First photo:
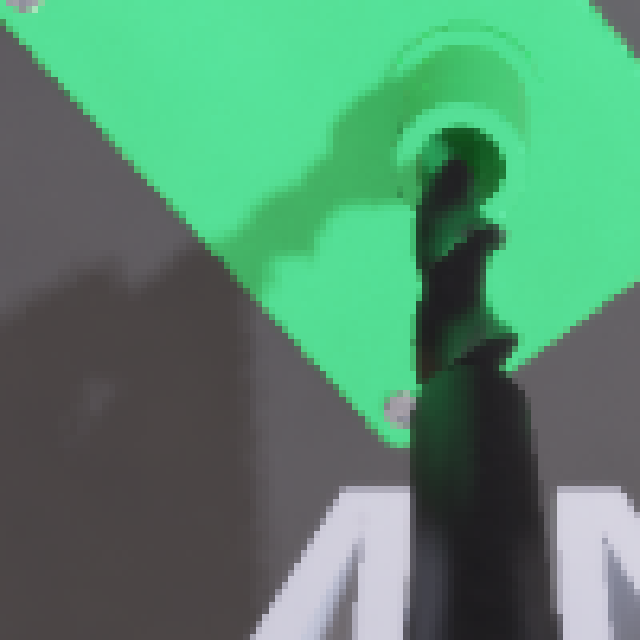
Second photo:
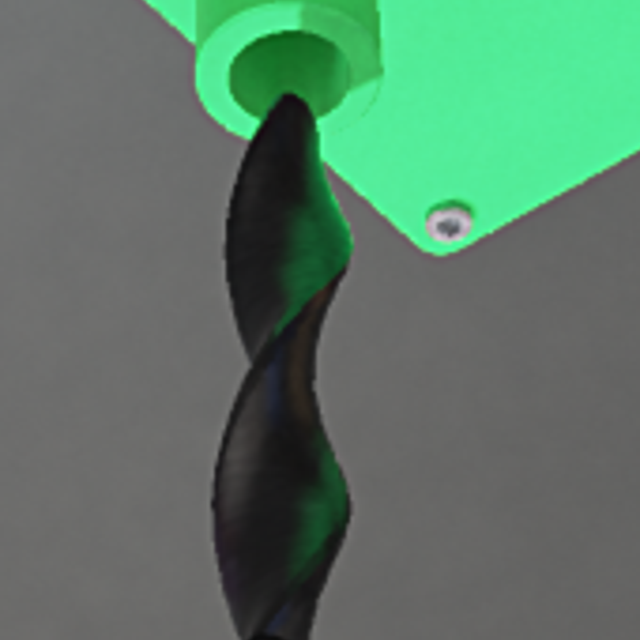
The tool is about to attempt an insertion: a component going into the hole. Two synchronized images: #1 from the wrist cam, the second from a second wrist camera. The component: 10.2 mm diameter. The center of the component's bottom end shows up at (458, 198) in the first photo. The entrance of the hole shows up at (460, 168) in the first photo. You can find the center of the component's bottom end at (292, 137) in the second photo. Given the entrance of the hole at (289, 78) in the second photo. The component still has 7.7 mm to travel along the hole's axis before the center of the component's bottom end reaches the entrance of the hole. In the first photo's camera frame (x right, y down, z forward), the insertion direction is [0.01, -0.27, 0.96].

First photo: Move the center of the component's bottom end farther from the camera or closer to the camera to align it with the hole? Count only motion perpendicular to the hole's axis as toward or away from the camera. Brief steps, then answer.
The first photo: leading end at (458, 198), hole at (460, 168)
The second photo: leading end at (292, 137), hole at (289, 78)
Let g be the gap along the axis, d the offset away from the first photo's camera, and s the offset to the right in the first photo
s ≈ 0.0 mm
In the first photo it looks 3.3 mm out along the axis: 0.35 g + 0.94 d = 3.3
In the second photo it looks 4.7 mm out along the axis: 0.67 g - 0.73 d - 0.08 s = 4.7
Solving: g = 7.7 mm, d = 0.6 mm
So: Closer

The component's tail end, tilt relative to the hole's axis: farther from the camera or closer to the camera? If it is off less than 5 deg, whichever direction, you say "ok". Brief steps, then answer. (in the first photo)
Leading end at (458, 198)
50 mm back along its center line: (469, 403)
If it were straight, that would be at (443, 407)
The difference has a component of 5.7 px closer to the camera
At about 10.52 px/mm, that's 5.7 / 10.52 = 0.5 mm
Its tail end leans asin(0.5 / 50) = 1° that way, so its leading end points farther from the camera
So: ok

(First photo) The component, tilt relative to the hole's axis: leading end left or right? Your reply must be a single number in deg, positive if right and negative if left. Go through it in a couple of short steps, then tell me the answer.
Leading end at (458, 198)
50 mm back along its center line: (469, 403)
If it were straight, that would be at (443, 407)
The difference has a component of 26.4 px right
At about 11.61 px/mm, that's 26.4 / 11.61 = 2.3 mm
Its tail end leans asin(2.3 / 50) = 3° that way, so its leading end points left
So: -3
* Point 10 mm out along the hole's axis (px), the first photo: (457, 199)
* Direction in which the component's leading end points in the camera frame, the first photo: [-0.03, -0.27, 0.96]
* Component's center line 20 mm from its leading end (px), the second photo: (286, 322)
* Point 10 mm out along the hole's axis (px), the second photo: (292, 163)
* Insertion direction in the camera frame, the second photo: [-0.01, -0.83, 0.56]
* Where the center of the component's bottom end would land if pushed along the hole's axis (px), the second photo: (289, 72)
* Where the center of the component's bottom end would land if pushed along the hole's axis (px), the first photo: (460, 173)
